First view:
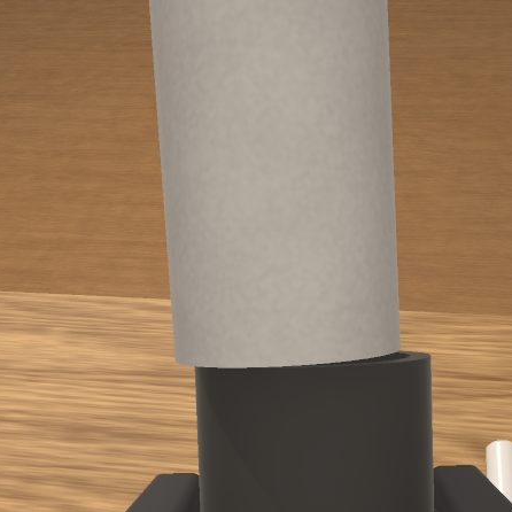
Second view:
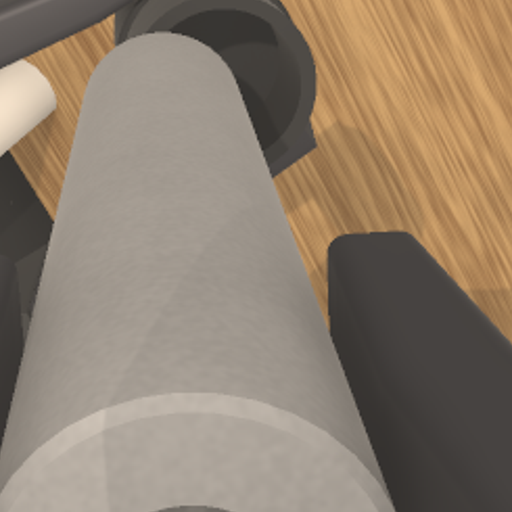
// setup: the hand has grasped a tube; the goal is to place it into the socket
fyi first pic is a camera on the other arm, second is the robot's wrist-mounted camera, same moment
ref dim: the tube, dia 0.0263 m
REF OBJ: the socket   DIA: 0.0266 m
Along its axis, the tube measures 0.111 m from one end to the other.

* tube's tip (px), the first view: [288, 352]
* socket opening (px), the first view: [312, 357]
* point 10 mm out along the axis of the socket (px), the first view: [310, 284]
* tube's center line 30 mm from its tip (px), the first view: [274, 91]
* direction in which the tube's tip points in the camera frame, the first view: [0.05, 1.00, 0.08]
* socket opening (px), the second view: [222, 87]
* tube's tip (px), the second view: [162, 110]
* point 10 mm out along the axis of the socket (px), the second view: [229, 102]
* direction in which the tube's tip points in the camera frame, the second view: [0.01, -0.19, 0.98]
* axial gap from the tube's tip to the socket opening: 1 mm
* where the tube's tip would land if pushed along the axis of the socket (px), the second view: [161, 108]
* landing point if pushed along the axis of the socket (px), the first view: [288, 364]
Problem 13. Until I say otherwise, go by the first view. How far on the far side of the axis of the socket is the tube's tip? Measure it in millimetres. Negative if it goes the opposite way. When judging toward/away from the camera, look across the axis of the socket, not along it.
-10
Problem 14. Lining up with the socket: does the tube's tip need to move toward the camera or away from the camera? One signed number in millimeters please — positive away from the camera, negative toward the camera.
10
